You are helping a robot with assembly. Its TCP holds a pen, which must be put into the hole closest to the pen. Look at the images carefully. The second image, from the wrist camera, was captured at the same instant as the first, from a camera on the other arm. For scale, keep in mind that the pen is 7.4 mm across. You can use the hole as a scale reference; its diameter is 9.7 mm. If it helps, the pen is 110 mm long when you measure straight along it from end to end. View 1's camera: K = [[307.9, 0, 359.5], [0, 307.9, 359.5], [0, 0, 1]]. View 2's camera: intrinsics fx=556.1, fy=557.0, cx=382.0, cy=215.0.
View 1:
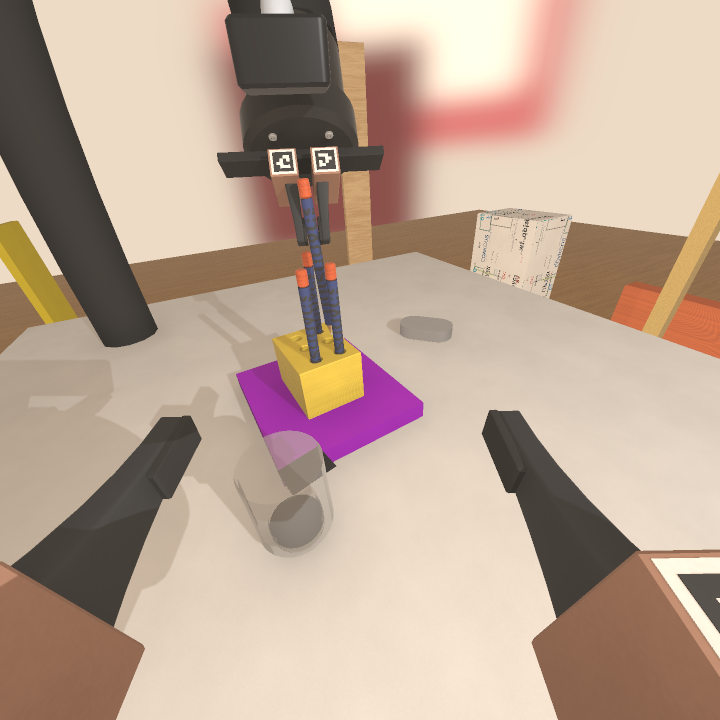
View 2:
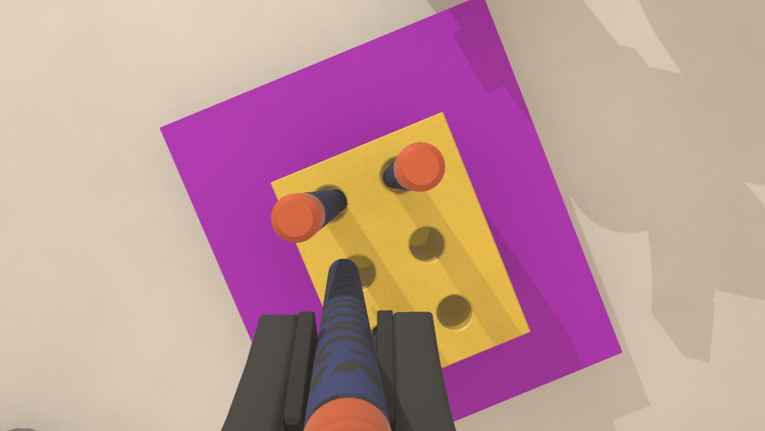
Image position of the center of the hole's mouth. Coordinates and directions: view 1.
(328, 340)

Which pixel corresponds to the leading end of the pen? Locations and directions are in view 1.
(332, 334)

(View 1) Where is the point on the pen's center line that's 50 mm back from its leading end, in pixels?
(320, 274)

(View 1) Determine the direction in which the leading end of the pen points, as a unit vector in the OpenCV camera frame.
[0.12, 0.83, 0.55]

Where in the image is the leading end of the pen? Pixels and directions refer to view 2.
(343, 267)

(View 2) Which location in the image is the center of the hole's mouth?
(358, 273)

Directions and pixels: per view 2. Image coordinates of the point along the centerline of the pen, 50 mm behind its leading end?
(344, 309)

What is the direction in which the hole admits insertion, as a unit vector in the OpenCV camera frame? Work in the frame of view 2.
[-0.02, -0.05, 1.00]

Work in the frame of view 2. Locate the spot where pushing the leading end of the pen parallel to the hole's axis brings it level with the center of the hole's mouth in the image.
(344, 264)

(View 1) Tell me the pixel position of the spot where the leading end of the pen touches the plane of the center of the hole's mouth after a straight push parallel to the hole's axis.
(332, 341)

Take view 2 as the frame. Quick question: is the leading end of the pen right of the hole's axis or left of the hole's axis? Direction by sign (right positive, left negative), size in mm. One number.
-3.6

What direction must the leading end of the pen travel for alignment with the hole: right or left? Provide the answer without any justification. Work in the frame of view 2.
Right

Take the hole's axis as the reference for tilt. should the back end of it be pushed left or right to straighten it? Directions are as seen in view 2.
left

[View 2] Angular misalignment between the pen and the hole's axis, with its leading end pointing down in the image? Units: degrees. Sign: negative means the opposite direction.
+0.2

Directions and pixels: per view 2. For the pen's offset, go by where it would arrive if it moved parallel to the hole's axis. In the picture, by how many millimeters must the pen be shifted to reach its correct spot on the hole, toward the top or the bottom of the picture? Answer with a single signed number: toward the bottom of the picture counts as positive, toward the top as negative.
+2.4 mm

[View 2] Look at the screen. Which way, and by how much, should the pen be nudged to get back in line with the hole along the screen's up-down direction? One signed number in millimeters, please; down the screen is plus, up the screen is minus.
+2.4 mm
